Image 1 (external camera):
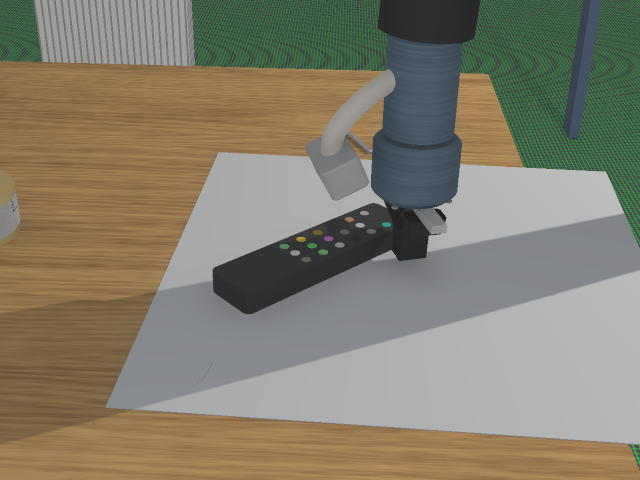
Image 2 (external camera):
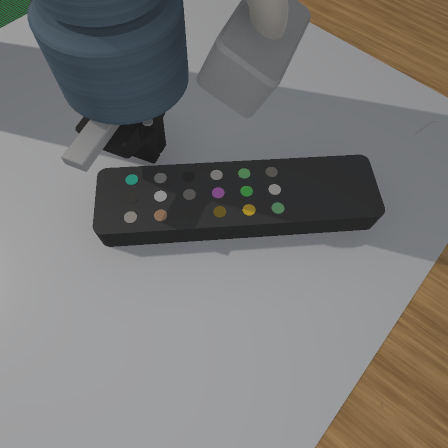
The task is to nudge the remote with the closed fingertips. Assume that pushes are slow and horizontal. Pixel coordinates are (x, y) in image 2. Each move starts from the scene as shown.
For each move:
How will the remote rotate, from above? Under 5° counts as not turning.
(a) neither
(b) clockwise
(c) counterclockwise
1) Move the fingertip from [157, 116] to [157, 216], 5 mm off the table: c
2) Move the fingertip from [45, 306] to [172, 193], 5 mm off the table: b
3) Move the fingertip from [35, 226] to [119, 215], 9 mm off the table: a
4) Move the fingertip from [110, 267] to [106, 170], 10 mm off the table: b
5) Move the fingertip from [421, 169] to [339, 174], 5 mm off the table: a
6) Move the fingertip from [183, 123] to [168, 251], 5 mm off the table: c
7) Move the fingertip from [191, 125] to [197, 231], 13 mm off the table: c
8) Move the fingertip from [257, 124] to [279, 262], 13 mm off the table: b
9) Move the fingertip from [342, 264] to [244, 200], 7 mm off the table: c
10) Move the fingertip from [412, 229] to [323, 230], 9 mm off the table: a
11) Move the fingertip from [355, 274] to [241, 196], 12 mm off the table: c
